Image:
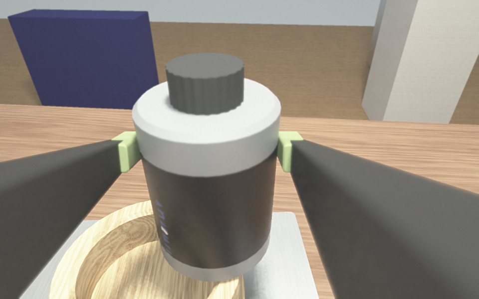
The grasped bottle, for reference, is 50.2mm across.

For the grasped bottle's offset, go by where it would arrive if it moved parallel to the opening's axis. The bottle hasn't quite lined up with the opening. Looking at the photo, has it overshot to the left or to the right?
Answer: It has overshot to the right.
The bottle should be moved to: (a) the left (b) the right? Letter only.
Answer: a
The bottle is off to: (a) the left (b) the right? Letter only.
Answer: b
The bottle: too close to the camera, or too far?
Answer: Too far
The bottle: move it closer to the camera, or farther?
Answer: Closer
